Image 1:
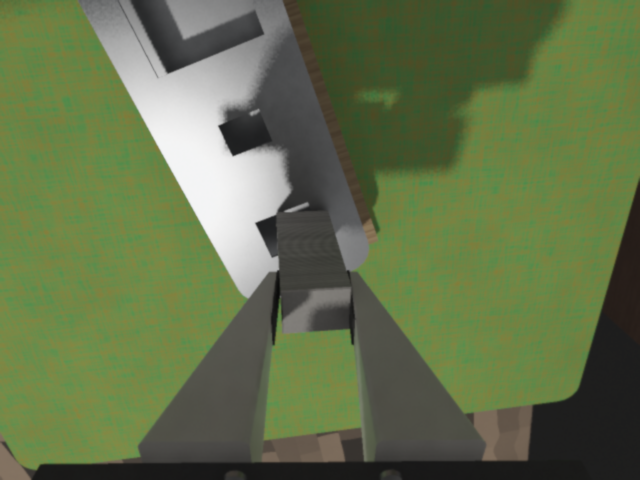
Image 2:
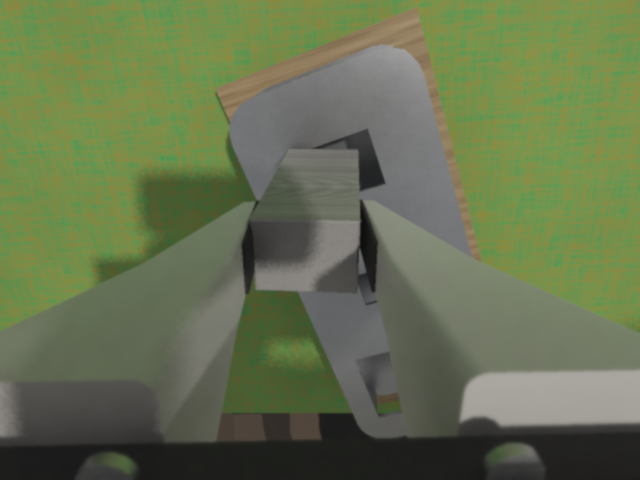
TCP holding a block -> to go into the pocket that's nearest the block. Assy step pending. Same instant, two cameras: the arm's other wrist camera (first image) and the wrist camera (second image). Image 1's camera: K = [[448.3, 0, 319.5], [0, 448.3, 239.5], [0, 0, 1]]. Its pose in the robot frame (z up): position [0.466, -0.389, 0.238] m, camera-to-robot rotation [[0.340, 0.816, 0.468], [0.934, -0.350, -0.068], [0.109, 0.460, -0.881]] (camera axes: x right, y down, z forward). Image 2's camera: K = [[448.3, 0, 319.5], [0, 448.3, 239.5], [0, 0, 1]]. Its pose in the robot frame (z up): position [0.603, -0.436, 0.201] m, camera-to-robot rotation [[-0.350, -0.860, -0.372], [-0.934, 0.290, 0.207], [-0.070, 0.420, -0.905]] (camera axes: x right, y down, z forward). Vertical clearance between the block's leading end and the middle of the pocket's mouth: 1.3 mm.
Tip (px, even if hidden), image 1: [302, 228]
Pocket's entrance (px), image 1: [289, 230]
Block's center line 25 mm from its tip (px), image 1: [306, 253]
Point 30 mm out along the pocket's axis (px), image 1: [292, 261]
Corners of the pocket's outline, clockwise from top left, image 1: [254, 222], [307, 202], [322, 239], [271, 258]
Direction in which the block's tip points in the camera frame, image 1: [-0.11, -0.46, 0.88]
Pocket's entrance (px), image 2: [340, 169]
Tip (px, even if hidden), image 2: [323, 174]
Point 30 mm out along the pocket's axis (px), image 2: [338, 196]
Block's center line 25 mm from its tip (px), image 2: [318, 196]
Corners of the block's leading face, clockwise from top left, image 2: [290, 149], [356, 150], [355, 197], [292, 196]
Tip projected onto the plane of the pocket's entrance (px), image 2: [323, 173]
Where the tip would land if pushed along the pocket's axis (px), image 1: [302, 227]
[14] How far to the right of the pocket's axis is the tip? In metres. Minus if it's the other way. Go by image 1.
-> 0.0065
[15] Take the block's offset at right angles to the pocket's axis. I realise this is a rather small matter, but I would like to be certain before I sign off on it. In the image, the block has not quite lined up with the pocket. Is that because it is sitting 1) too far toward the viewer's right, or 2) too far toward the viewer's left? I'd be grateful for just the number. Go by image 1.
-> 1
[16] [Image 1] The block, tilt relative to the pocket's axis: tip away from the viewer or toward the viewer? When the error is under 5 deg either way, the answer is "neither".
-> neither
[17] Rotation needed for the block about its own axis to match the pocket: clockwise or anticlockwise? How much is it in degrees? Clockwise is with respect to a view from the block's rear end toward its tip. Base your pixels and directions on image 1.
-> Anticlockwise, 20.3 deg
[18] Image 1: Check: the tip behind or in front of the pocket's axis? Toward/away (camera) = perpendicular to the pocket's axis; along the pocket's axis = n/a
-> In front
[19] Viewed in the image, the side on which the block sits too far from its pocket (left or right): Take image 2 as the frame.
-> Left
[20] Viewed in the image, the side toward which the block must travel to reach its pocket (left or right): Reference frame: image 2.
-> Right
